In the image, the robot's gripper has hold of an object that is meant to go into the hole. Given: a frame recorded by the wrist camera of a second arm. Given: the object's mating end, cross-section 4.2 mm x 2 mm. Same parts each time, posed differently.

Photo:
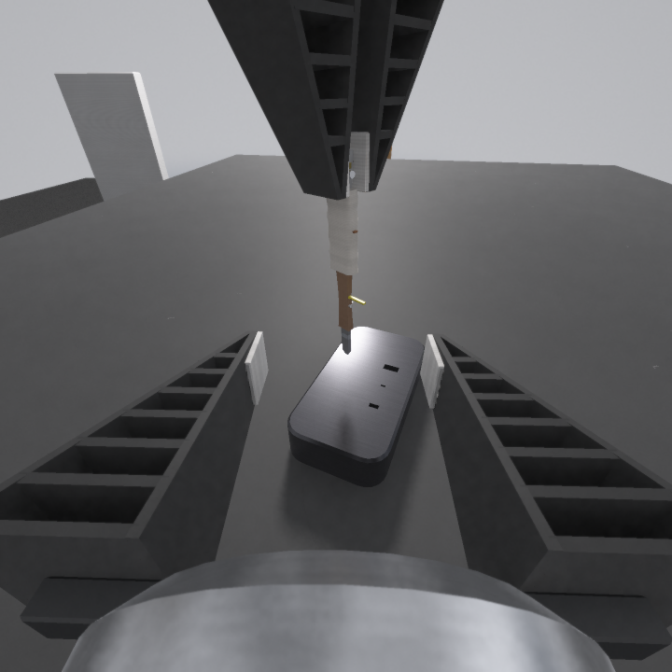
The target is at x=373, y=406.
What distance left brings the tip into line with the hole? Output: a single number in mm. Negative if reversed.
-14
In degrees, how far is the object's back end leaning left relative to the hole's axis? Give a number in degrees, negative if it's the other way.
+2.5
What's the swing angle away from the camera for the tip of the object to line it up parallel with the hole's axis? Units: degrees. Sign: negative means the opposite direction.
-0.6
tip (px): x=346, y=353

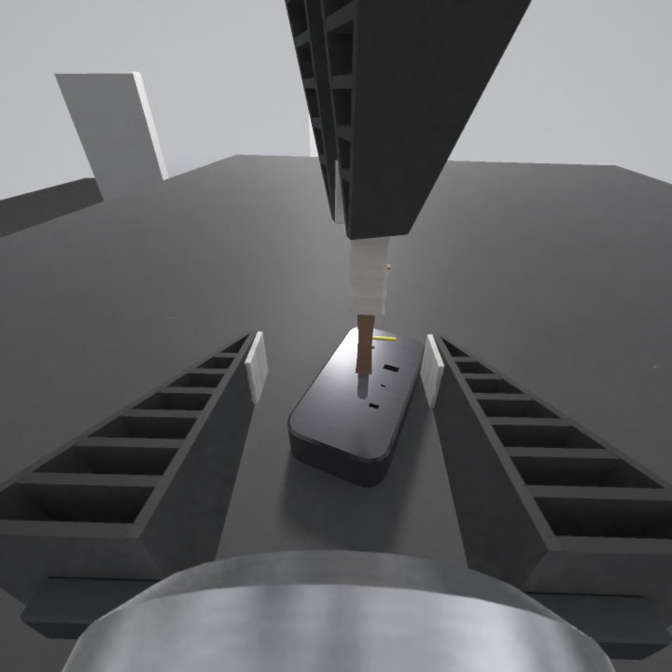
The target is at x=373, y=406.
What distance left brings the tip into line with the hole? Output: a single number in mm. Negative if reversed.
-5
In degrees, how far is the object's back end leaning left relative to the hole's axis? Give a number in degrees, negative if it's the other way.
+0.8
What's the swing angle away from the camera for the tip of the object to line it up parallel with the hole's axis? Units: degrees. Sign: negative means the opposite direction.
+0.5
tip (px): x=362, y=398
